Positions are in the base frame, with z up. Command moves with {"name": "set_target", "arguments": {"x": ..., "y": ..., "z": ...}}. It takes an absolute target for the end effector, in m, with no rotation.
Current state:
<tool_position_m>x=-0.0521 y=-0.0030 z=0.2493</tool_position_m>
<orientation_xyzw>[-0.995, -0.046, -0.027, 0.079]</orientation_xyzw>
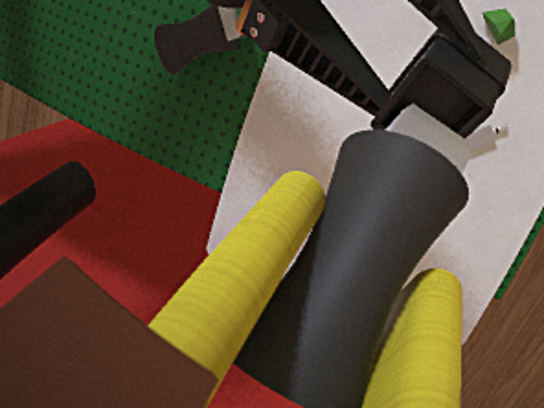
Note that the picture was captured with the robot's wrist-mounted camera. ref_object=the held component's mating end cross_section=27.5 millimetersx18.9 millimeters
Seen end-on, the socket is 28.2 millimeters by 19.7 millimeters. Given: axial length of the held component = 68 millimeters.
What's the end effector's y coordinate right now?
-0.0030 m

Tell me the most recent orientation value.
[-0.995, -0.046, -0.027, 0.079]
